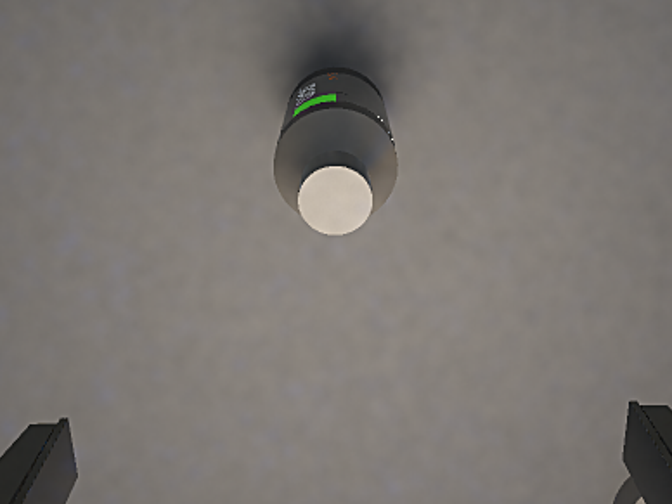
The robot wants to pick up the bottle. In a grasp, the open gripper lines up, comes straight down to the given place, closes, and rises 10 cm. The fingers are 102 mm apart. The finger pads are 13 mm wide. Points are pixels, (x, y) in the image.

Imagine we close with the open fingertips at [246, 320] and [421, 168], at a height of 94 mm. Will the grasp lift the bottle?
No.
